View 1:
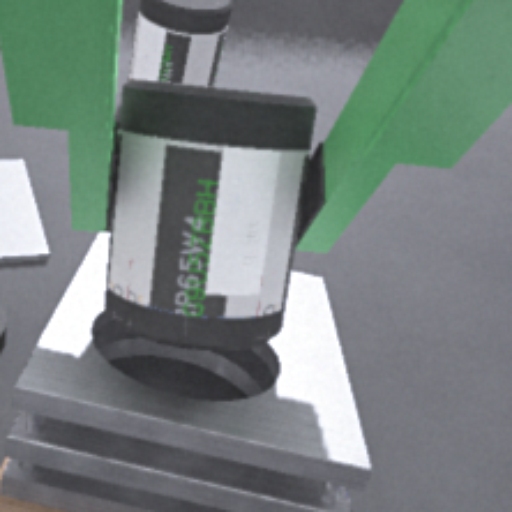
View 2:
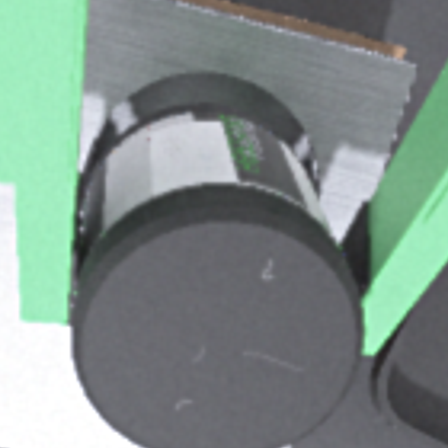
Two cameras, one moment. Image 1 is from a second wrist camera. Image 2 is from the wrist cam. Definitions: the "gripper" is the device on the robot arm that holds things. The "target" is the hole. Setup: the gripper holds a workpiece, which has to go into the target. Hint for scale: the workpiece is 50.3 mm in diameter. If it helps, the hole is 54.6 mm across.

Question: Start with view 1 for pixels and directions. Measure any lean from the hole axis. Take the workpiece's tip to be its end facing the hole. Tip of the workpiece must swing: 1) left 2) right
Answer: 1
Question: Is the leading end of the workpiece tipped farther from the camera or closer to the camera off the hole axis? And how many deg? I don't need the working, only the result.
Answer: 8 deg closer
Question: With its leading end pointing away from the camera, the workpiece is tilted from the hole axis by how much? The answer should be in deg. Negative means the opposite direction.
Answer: -8
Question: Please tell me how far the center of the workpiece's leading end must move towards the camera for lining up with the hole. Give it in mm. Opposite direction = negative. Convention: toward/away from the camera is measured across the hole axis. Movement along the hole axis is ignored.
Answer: 2.6
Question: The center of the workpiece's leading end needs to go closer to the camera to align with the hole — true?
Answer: yes
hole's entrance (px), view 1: (186, 343)
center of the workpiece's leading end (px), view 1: (192, 319)
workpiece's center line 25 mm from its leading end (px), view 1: (202, 233)
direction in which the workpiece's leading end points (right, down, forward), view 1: [-0.10, 0.96, 0.26]
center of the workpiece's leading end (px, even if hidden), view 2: (196, 213)
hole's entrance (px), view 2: (199, 196)
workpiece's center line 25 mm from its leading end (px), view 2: (203, 258)
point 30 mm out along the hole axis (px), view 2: (198, 225)
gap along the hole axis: 6.4 mm
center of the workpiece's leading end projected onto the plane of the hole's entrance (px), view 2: (196, 207)
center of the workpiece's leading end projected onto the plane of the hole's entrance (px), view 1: (187, 339)
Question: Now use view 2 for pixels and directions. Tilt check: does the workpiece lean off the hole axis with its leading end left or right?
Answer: left
